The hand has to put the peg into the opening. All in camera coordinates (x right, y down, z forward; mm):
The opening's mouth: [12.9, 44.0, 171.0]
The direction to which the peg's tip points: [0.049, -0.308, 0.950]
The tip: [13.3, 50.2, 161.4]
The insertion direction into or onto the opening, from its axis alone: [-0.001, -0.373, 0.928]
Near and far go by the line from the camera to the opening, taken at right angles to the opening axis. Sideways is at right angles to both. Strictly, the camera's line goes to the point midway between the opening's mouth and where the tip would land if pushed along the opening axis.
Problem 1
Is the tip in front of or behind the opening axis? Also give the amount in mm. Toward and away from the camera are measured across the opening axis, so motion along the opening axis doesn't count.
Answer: 2.2 mm behind
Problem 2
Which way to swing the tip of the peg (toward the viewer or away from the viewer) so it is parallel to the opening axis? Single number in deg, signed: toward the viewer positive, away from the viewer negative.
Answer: +4
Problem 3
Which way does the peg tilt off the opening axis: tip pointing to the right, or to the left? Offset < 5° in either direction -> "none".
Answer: none
